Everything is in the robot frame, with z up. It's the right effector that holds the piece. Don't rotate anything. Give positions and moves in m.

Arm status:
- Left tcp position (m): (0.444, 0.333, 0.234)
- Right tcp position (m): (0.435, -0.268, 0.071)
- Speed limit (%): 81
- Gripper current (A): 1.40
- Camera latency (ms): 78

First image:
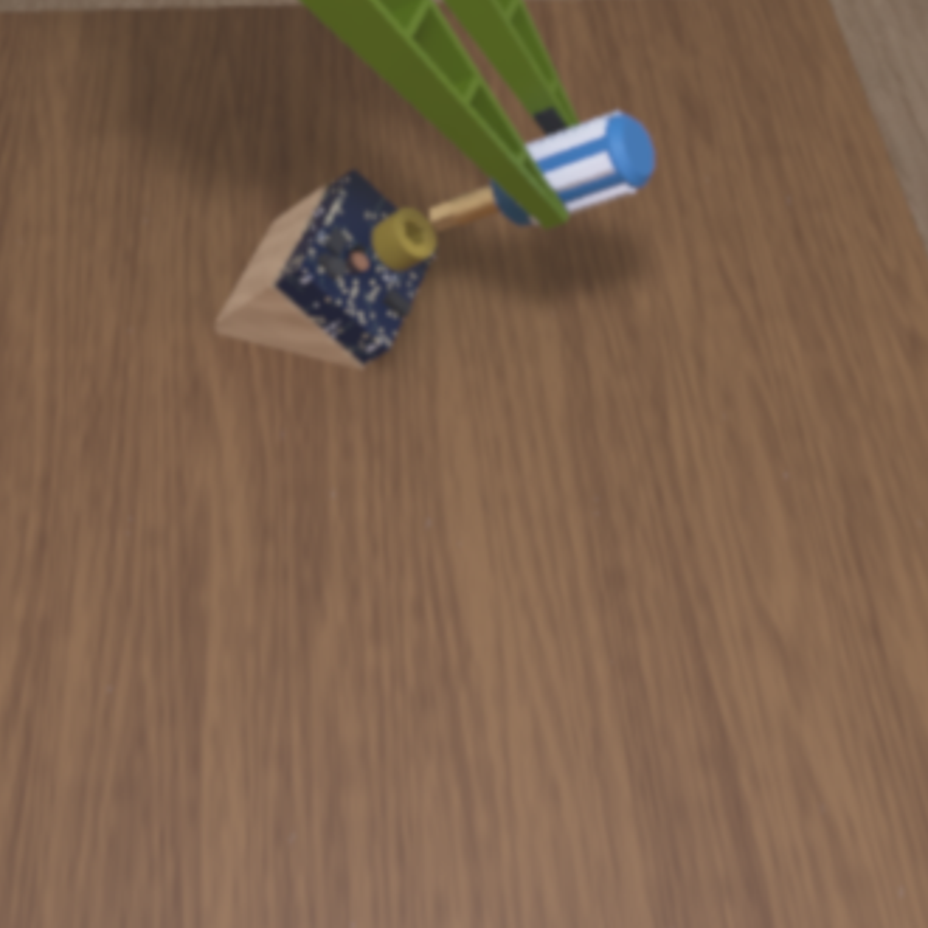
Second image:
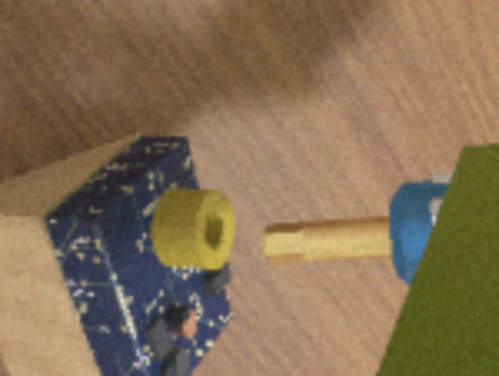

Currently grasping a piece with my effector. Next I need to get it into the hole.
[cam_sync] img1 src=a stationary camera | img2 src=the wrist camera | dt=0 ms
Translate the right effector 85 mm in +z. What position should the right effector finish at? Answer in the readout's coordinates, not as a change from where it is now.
(0.435, -0.268, 0.156)
